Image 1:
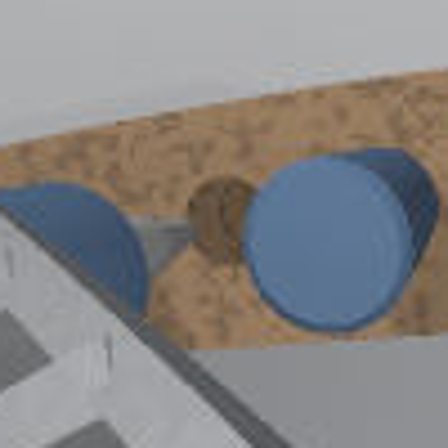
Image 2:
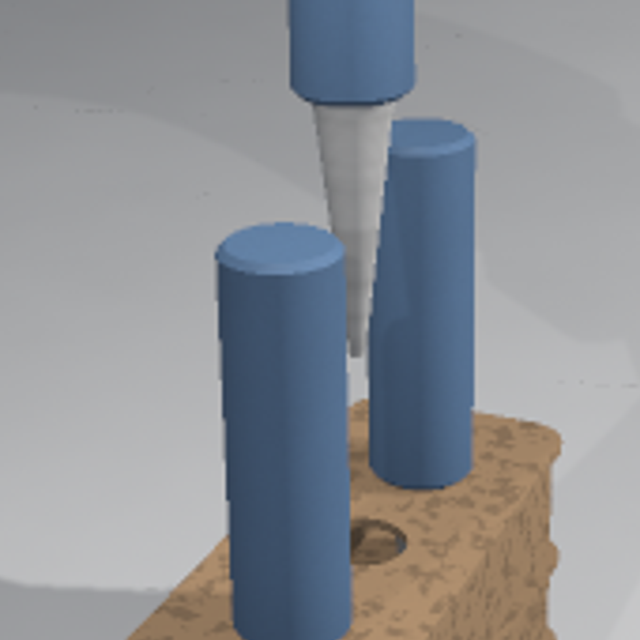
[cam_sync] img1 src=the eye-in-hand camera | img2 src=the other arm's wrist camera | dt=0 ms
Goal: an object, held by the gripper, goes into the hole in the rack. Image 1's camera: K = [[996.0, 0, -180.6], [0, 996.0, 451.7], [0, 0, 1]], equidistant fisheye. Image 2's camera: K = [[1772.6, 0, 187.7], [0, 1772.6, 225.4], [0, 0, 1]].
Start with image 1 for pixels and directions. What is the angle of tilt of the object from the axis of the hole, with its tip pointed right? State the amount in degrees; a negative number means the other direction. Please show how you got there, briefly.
Tip at (190, 230)
30 mm back along its center line: (92, 265)
If it were straight, that would be at (92, 265)
The difference has a component of 0.0 px right
At about 10.66 px/mm, that's 0.0 / 10.66 = 0.0 mm
Its rear end leans asin(0.0 / 30) = 0° that way
=> 0

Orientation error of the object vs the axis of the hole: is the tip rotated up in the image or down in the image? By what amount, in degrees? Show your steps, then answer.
Tip at (190, 230)
30 mm back along its center line: (92, 265)
If it were straight, that would be at (92, 265)
The difference has a component of 0.0 px down in the image
At about 11.26 px/mm, that's 0.0 / 11.26 = 0.0 mm
Its rear end leans asin(0.0 / 30) = 0° that way
=> 0°

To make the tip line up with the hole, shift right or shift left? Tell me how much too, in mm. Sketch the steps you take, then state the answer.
Tip at (190, 230), hole at (228, 222)
Gap along the axis ≈ 30.9 mm
Pushed straight in, it lands at (251, 209)
Its miss has a component of 21.5 px right
Scale that way ≈ 6.73 px/mm
Offset = 21.5 / 6.73 = 3.2 mm
=> 3.2 mm left

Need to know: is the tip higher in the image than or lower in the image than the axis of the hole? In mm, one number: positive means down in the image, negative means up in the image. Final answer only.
-2.4
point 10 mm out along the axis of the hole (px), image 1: (210, 229)
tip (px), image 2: (357, 354)
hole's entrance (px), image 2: (361, 541)
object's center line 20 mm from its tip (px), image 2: (354, 213)
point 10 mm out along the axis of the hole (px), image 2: (360, 478)
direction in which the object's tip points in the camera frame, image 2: [0.05, 0.94, 0.35]
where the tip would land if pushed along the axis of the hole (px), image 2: (360, 556)

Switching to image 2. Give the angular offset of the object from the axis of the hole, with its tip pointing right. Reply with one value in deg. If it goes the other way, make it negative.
0
